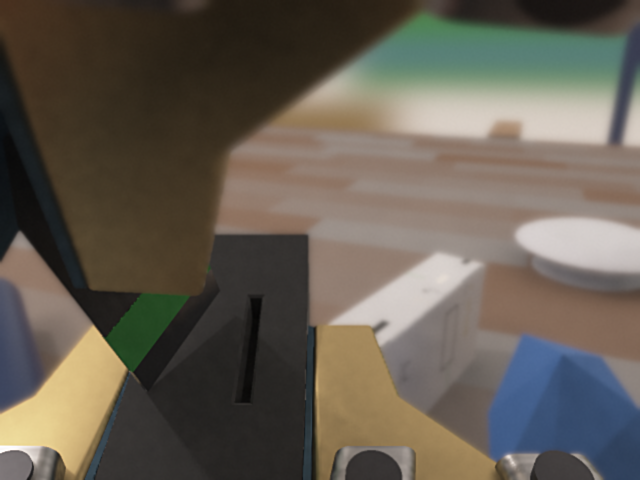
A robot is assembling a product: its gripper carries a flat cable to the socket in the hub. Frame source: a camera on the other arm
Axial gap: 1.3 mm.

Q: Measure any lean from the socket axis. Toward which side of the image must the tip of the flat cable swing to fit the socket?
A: Left
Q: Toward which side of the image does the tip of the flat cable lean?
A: Right
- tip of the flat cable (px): (184,337)
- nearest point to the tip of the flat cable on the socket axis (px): (248,335)
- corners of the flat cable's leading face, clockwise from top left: (216,290), (219,291), (148,391), (144,389)
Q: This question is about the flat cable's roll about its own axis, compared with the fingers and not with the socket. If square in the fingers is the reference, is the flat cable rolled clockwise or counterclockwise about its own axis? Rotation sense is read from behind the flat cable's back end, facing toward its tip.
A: clockwise
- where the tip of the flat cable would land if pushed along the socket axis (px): (186,345)
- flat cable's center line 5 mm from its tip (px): (169,310)
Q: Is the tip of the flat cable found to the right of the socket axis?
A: no
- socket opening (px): (249,343)
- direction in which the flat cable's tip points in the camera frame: [0.11, 0.67, 0.73]
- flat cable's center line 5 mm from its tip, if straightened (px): (176,304)
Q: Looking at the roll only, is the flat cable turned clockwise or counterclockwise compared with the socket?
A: clockwise
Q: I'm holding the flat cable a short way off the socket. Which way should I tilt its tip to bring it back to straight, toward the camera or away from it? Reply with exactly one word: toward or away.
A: toward
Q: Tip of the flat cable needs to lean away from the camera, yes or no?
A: No
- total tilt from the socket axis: 10 degrees
